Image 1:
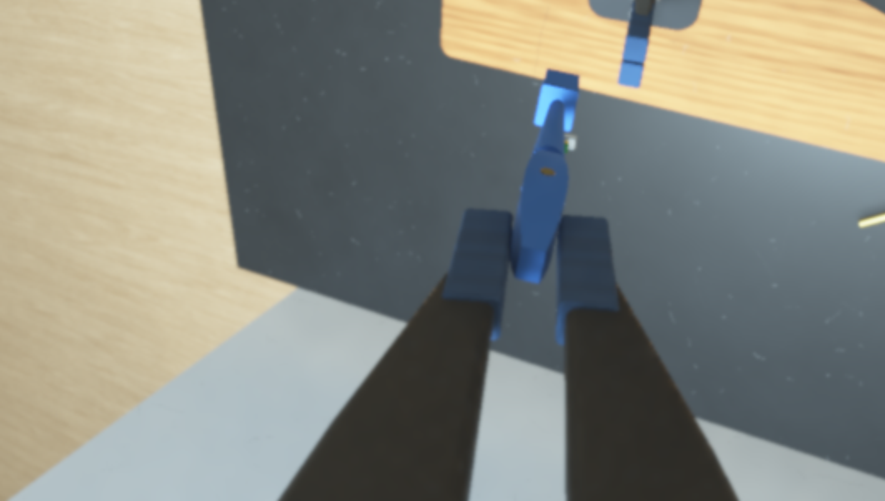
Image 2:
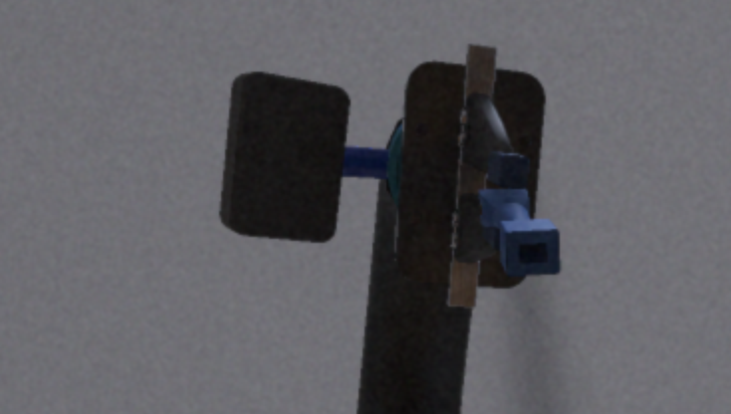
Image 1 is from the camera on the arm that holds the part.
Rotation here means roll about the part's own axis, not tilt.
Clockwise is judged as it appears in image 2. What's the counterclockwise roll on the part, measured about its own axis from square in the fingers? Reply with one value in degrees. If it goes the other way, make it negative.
8
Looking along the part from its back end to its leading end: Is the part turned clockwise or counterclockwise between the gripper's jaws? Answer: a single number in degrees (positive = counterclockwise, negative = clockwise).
-8
